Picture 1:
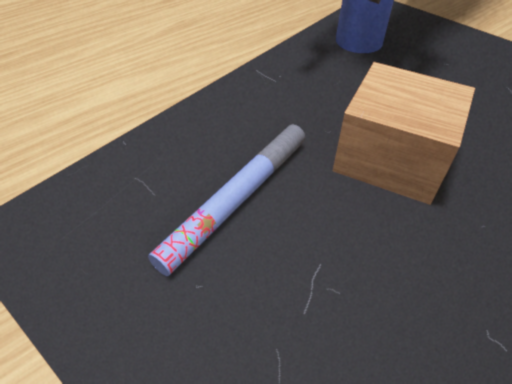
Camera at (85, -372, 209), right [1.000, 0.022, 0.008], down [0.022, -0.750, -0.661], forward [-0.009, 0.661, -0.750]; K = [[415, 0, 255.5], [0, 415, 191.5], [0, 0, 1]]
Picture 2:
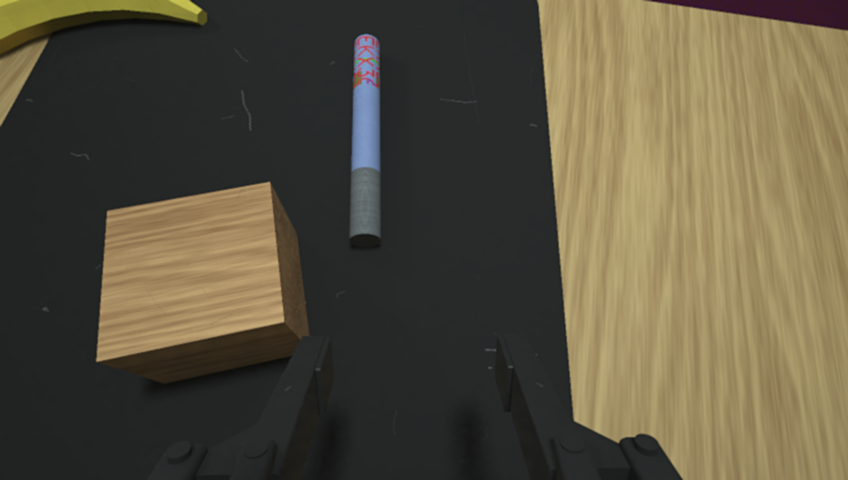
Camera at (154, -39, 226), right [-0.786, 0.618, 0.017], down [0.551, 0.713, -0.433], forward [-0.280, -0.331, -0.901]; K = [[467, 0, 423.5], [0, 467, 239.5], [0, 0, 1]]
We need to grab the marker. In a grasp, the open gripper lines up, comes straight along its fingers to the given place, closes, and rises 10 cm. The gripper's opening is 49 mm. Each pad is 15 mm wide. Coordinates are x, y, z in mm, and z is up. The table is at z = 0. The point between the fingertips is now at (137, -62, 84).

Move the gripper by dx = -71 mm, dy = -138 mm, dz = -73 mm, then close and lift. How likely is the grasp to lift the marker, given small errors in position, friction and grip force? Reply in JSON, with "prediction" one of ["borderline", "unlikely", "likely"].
{"prediction": "likely"}

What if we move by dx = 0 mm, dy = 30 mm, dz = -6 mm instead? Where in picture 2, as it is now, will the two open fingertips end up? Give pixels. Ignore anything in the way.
(393, 444) and (562, 441)

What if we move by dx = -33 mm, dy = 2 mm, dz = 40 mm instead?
(424, 244) and (625, 243)
